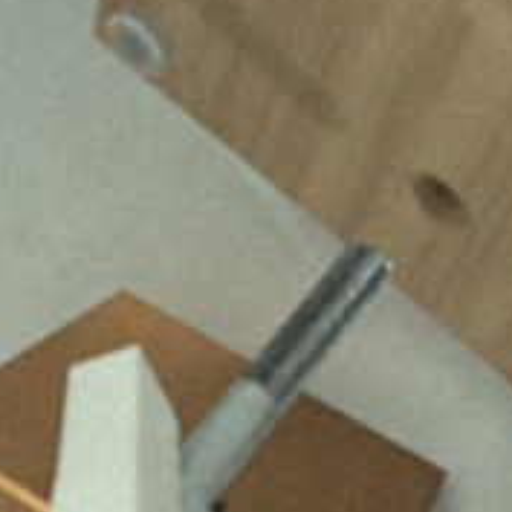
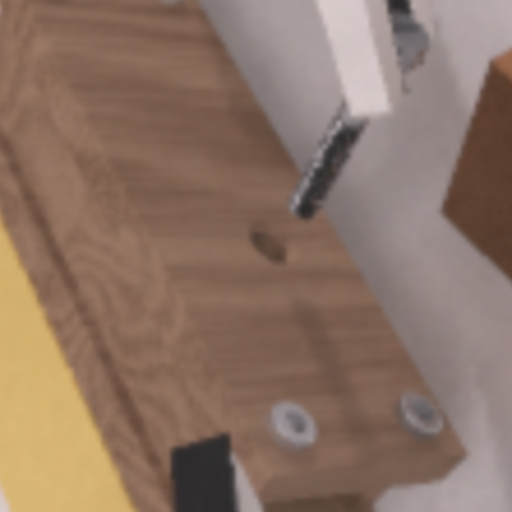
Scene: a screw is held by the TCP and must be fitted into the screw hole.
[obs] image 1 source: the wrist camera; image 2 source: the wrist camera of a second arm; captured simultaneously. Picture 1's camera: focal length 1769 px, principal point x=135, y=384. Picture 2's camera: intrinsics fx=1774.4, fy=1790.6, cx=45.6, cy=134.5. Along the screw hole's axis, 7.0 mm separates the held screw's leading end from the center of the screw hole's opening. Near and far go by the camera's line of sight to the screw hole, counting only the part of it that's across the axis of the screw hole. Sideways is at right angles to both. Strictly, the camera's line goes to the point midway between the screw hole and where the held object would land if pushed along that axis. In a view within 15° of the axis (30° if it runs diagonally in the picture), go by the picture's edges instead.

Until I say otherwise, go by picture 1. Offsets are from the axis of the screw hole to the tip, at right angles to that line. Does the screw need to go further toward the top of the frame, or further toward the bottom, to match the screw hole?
Further toward the bottom
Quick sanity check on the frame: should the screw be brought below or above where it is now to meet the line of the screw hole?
Below
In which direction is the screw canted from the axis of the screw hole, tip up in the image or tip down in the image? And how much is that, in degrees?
5.2° up
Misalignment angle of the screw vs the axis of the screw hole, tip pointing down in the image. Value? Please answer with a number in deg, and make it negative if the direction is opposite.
-5.2
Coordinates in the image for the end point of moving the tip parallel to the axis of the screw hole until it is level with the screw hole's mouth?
x=429, y=201
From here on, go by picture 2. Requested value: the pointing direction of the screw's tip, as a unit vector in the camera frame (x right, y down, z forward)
[-0.33, 0.75, 0.57]
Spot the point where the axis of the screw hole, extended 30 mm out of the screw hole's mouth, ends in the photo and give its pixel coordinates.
x=401, y=78
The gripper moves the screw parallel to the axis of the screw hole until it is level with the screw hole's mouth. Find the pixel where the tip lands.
x=272, y=246
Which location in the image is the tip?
x=301, y=210
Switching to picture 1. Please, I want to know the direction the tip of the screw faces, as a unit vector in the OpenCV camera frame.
[0.58, -0.67, 0.47]
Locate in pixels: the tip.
x=370, y=260
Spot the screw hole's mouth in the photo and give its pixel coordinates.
x=433, y=209
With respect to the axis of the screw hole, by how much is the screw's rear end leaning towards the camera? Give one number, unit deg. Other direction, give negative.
+5.4
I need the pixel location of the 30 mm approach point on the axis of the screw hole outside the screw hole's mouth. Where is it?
x=164, y=476
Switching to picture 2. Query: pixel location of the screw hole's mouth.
x=272, y=242
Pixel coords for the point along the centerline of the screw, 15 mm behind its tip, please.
x=351, y=118
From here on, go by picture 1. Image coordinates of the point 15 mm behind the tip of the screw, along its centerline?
x=257, y=400
